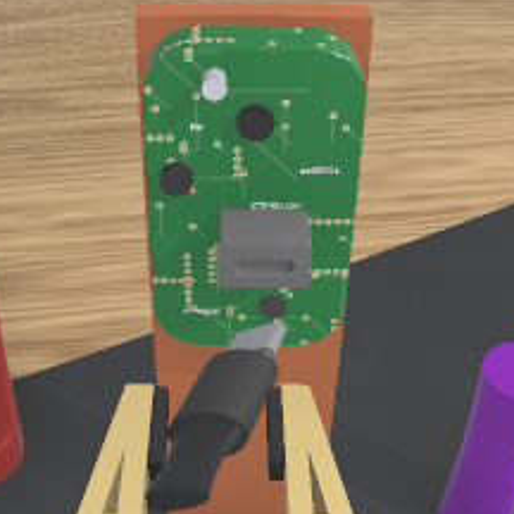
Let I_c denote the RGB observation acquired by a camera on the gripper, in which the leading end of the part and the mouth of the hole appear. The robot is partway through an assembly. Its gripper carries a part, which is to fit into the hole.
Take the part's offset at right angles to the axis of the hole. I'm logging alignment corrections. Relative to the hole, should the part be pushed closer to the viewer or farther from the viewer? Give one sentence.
It should be pushed farther from the viewer.
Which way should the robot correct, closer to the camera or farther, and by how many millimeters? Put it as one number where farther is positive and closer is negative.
+1 mm
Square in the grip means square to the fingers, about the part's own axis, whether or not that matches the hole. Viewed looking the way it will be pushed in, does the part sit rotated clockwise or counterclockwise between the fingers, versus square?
counterclockwise
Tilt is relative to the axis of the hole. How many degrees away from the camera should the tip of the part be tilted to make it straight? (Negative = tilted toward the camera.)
-5°
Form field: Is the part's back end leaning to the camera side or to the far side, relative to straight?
The back end leans 5° to the camera side.
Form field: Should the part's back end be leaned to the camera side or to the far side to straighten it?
The back end should be leaned 5° to the far side.
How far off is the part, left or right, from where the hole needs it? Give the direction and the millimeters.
1 mm left
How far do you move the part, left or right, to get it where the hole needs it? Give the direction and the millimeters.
1 mm right
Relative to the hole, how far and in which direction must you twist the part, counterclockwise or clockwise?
Twist it 31° clockwise.
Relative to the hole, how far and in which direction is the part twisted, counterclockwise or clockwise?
It's twisted 31° counterclockwise.
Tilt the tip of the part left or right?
Left
